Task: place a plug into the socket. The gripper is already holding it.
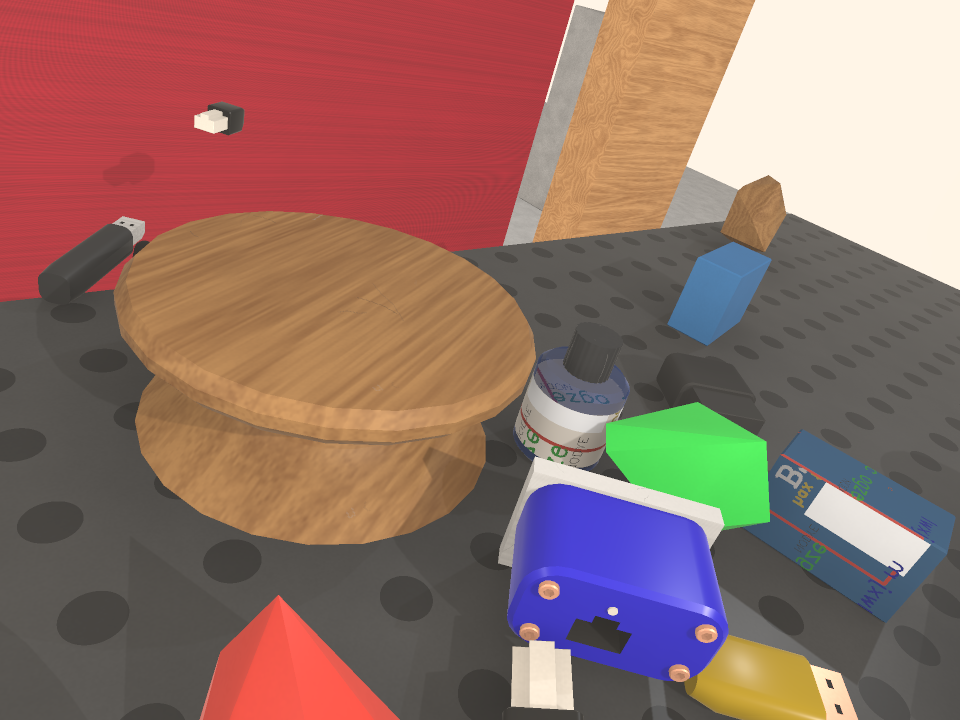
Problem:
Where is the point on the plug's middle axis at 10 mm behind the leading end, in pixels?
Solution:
(541, 703)

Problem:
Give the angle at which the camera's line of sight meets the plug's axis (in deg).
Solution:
54 degrees

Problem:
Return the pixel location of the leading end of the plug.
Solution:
(540, 657)

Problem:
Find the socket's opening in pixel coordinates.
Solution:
(598, 636)

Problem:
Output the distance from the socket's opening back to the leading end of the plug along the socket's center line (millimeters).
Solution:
4 mm

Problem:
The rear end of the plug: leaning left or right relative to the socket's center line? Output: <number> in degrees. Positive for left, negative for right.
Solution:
-3

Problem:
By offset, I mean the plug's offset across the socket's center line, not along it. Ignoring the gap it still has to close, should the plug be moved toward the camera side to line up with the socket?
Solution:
Yes

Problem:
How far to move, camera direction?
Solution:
3 mm toward the camera.

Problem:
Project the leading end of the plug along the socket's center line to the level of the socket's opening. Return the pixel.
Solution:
(541, 641)

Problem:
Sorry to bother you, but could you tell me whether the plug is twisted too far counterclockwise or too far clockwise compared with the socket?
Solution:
Counterclockwise

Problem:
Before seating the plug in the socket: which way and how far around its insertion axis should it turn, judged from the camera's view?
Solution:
clockwise 15°

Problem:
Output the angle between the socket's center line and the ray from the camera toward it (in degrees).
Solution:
52 degrees

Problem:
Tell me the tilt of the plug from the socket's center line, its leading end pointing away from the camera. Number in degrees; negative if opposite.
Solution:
-1

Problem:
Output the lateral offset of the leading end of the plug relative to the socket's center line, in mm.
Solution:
12 mm
